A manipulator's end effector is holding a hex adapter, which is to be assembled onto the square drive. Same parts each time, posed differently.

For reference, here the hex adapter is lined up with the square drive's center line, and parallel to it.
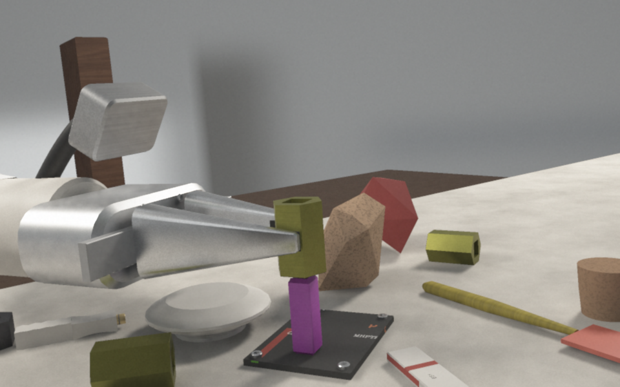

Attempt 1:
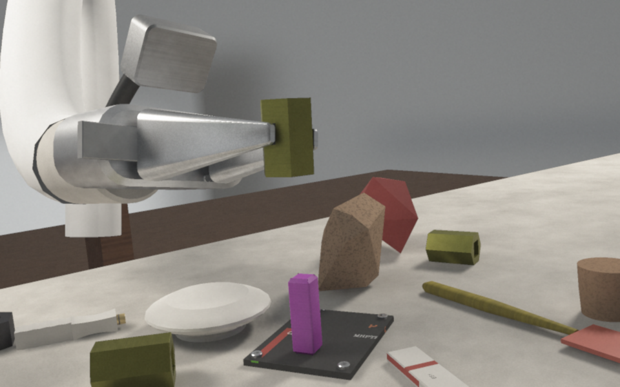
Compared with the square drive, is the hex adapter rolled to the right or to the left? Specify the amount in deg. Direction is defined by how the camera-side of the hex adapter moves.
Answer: right, 0.8°
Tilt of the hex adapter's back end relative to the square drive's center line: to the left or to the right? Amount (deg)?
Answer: right, 1.3°
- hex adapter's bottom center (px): (288, 174)
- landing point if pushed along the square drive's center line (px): (296, 280)

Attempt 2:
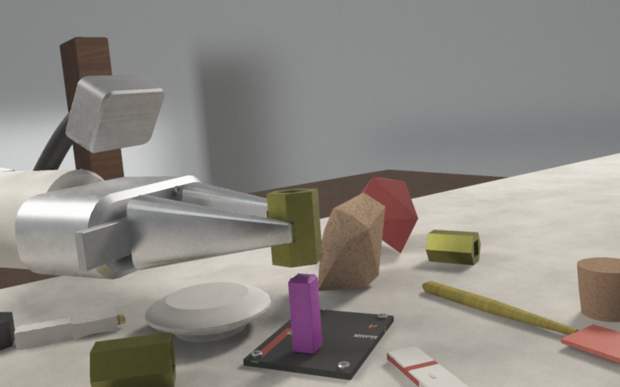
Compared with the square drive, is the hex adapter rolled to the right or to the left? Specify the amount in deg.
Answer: left, 19.9°
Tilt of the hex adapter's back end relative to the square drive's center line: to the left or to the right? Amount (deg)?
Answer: left, 0.2°
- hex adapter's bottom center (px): (297, 261)
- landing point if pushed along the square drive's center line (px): (298, 275)

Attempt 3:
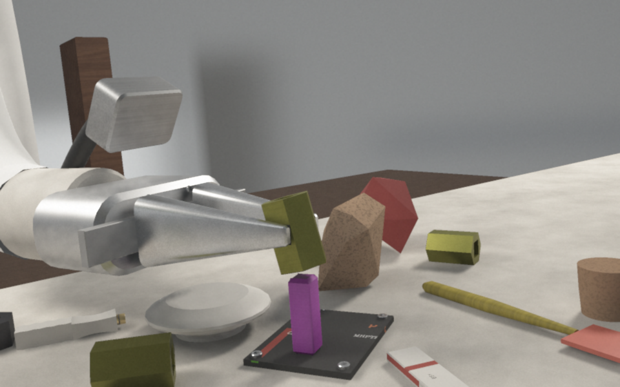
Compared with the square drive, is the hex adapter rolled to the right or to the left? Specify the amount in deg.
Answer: left, 7.2°
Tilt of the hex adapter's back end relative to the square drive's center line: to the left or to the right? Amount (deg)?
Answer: left, 11.6°
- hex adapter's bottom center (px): (304, 266)
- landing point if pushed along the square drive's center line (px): (305, 277)
